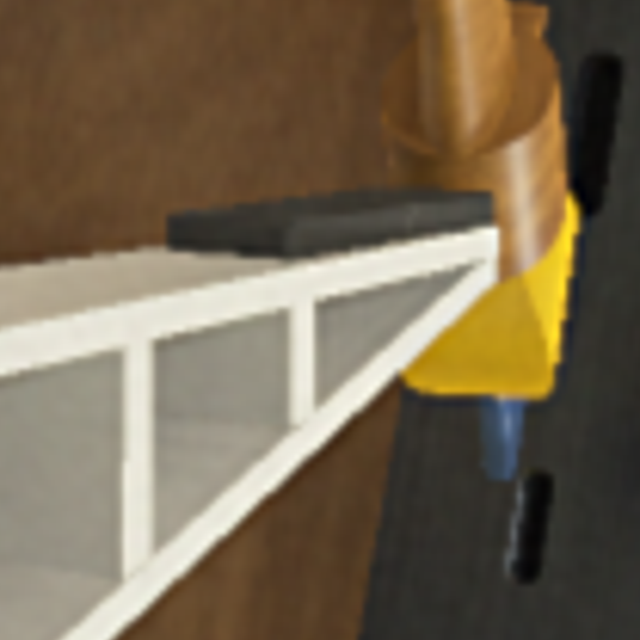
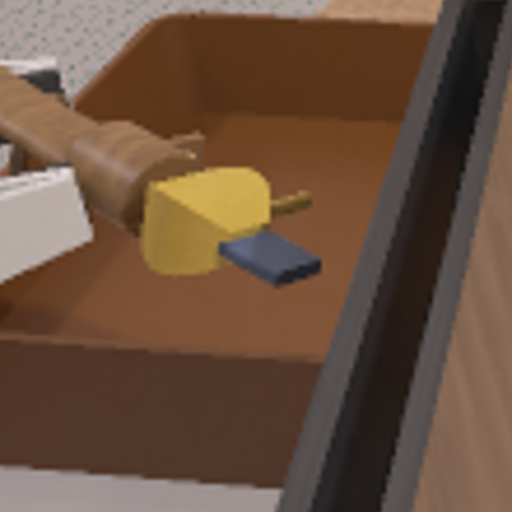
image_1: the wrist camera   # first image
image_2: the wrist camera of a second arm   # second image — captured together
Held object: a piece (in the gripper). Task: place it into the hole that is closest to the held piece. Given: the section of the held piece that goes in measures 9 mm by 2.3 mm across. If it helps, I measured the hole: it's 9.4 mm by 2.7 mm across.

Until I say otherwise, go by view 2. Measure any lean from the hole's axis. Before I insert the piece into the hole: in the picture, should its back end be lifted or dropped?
Dropped
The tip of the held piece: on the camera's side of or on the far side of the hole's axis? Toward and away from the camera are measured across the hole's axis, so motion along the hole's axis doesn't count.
Far side
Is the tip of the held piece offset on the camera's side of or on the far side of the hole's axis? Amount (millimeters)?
Far side, 3 mm
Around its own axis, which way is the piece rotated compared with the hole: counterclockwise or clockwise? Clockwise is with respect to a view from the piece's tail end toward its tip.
Counterclockwise
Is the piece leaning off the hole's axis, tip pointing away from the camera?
No
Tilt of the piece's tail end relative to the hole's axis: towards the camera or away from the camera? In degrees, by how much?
Away, 25°
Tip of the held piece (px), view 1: (506, 437)
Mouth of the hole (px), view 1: (531, 526)
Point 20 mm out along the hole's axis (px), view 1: (436, 493)
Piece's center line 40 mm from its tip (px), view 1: (464, 43)
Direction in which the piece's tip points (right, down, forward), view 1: [0.05, 0.79, 0.61]
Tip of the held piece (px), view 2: (298, 273)
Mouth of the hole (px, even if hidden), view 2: (405, 313)
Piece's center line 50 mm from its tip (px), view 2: (39, 123)
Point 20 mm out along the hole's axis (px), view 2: (249, 312)
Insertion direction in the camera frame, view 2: [1.00, 0.01, -0.04]
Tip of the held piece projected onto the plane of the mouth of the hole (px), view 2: (410, 274)
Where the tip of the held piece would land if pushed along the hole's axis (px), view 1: (568, 465)
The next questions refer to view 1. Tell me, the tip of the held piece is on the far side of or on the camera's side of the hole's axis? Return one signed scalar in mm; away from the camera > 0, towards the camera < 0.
-1
